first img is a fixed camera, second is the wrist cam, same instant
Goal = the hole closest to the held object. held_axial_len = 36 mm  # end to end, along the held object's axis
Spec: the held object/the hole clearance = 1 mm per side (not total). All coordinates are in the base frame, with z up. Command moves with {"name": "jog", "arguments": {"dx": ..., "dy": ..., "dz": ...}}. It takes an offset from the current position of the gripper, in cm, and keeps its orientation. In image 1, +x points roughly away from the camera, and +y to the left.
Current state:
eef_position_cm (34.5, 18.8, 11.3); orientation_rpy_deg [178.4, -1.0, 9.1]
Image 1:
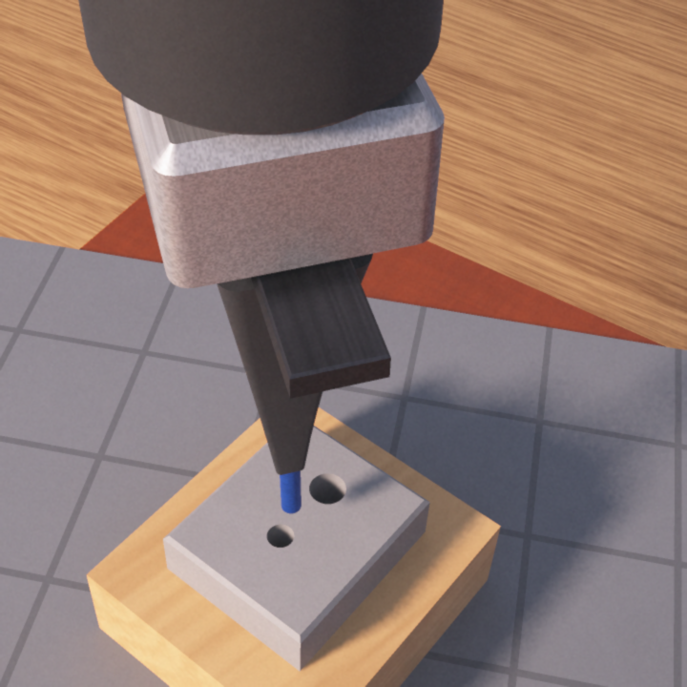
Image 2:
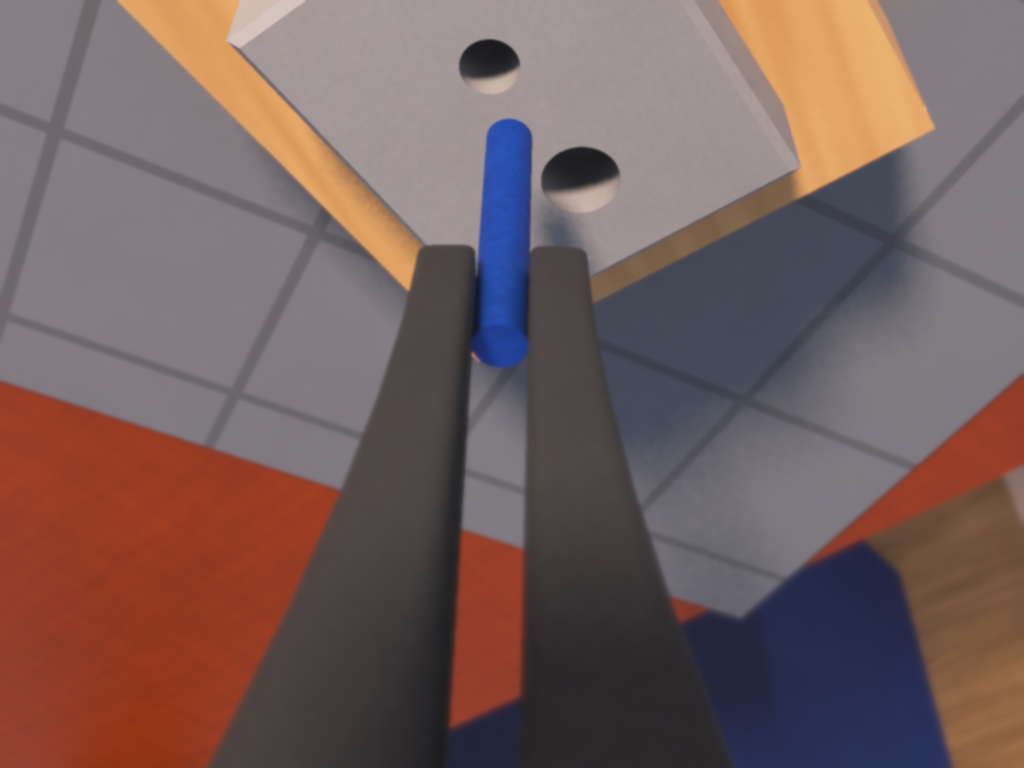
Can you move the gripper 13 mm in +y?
{"name": "jog", "arguments": {"dx": 0.0, "dy": 1.3, "dz": 0.0}}
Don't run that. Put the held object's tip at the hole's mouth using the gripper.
{"name": "jog", "arguments": {"dx": -0.3, "dy": 0.3, "dz": -1.0}}
